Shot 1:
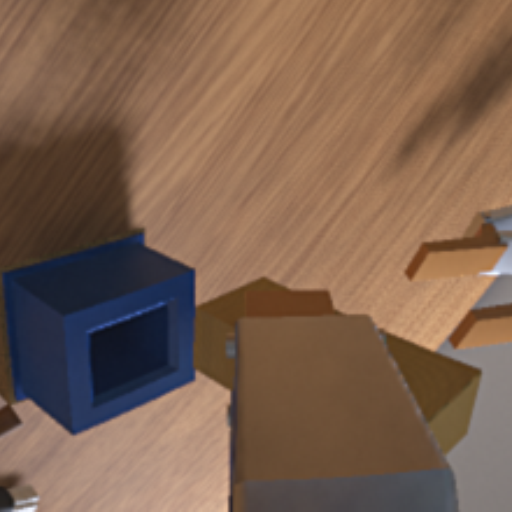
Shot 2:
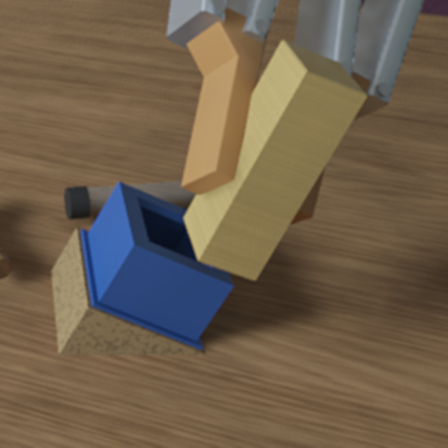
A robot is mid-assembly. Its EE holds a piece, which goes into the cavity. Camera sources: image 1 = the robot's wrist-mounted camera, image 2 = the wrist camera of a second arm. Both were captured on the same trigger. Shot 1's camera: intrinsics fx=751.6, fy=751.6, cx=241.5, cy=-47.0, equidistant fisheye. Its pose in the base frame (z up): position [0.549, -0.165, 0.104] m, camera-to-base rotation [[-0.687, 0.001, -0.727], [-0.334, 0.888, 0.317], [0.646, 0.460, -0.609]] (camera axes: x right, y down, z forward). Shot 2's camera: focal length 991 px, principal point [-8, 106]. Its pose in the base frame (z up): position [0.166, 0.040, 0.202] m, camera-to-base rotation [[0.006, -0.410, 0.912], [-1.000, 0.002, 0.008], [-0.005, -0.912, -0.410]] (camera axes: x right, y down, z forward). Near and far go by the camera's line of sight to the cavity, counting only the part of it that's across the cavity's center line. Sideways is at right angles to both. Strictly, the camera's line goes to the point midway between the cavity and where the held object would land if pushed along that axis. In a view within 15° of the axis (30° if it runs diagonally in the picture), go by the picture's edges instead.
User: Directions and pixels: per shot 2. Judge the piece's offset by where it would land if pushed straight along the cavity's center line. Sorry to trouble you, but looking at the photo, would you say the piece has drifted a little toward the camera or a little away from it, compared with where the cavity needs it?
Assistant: toward

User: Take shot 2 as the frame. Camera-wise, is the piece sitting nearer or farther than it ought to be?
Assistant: nearer

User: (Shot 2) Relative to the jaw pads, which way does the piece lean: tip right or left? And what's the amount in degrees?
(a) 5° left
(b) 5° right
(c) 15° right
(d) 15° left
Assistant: b

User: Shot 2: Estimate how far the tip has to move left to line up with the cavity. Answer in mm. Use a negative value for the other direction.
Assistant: 14.4

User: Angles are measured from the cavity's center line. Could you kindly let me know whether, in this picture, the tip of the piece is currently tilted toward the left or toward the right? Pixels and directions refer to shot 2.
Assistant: The tip is tilted toward the right.

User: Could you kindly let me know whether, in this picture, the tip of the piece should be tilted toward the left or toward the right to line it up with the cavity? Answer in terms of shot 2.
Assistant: The tip should be tilted toward the left.
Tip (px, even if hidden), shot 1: [227, 321]
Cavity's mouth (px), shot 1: [135, 352]
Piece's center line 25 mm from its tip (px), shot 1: [303, 361]
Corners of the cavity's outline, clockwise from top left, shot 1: [93, 335], [172, 305], [173, 367], [97, 400]
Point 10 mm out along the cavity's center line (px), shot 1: [162, 368]
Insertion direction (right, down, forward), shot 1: [-0.73, -0.03, 0.69]
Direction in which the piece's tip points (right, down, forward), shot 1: [-0.72, -0.09, 0.68]
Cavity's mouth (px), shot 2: [173, 231]
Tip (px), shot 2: [217, 249]
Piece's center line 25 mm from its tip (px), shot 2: [256, 182]
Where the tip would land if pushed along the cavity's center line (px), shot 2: [200, 274]
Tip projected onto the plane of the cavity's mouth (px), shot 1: [199, 307]

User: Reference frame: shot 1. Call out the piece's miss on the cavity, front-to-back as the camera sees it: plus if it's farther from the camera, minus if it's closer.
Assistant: +12.7 mm
